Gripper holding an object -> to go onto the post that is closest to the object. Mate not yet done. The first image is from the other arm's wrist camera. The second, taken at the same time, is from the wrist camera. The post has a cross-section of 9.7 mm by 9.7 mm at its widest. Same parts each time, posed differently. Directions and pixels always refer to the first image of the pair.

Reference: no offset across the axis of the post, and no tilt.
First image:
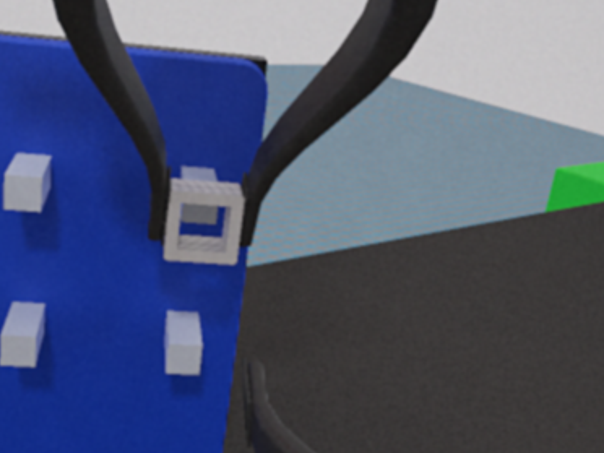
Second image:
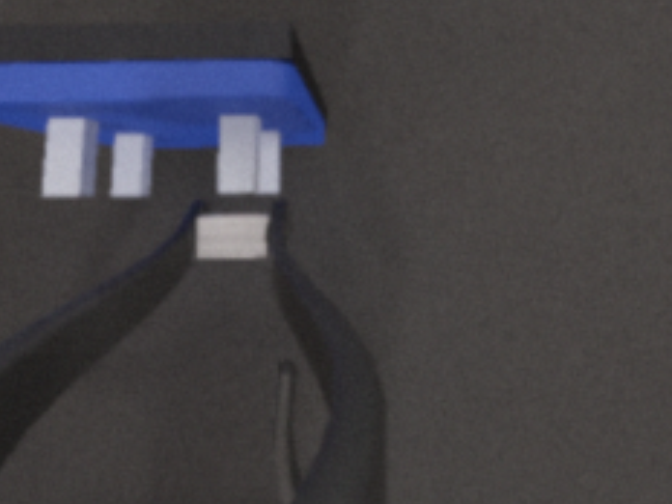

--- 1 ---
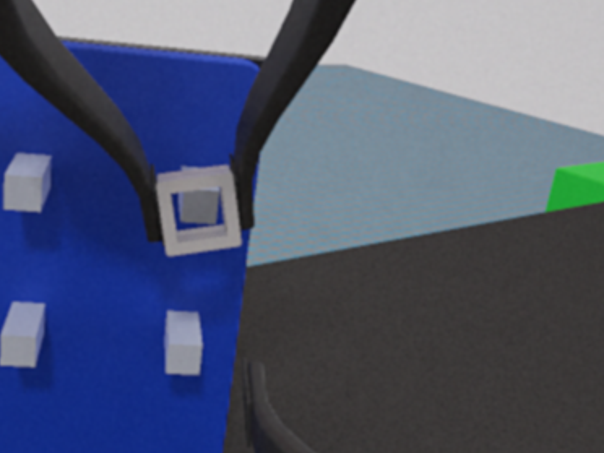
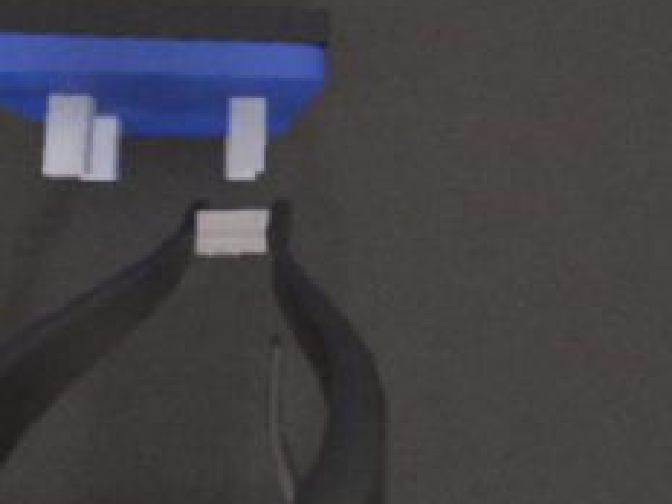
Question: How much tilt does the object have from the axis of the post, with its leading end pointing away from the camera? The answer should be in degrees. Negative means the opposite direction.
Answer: 5

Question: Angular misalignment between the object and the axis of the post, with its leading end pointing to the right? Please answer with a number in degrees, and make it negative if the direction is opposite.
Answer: -1

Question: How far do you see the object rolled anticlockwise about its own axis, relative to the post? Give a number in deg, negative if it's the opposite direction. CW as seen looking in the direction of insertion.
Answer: 13
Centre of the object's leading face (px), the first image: (197, 204)
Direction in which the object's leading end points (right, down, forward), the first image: [-0.09, -0.23, 0.97]

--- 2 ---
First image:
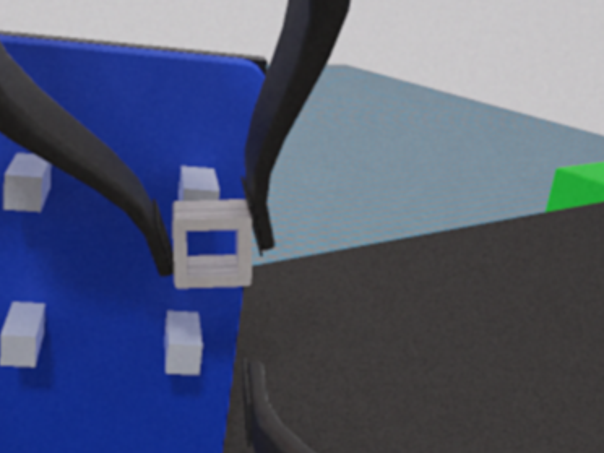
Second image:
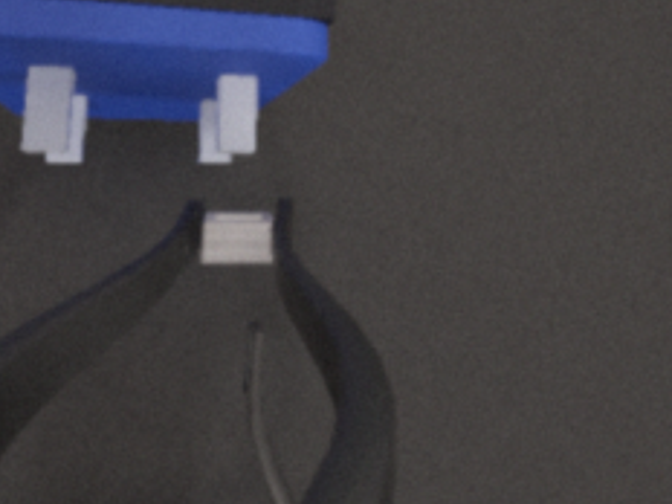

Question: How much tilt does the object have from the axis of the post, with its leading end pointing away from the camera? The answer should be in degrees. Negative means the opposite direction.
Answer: -5

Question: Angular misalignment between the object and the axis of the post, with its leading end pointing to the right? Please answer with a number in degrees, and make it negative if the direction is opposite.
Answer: 3

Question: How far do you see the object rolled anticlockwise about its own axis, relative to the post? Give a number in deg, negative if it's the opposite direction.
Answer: 7
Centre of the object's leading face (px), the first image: (211, 233)
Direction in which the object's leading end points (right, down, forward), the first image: [-0.06, -0.42, 0.91]

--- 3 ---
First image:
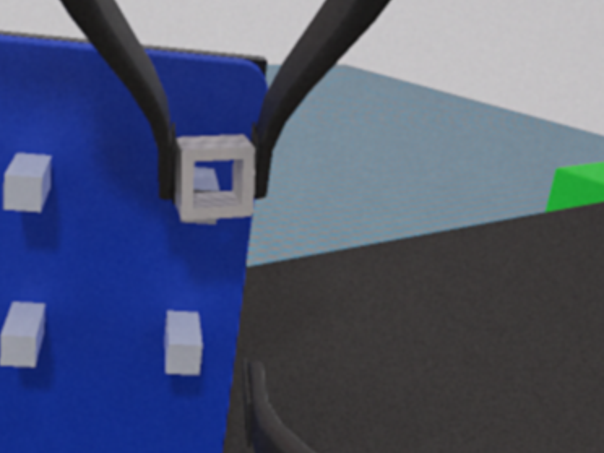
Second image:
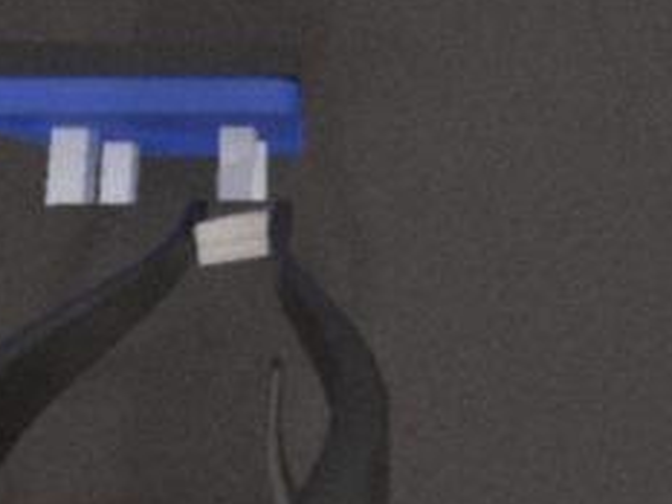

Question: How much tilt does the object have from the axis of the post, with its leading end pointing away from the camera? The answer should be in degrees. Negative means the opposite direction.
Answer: -4

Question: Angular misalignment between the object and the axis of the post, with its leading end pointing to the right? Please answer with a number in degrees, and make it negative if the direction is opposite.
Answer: -7

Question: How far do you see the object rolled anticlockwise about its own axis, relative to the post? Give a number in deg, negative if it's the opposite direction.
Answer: 5
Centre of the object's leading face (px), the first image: (209, 170)
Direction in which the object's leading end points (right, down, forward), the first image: [-0.22, -0.37, 0.90]
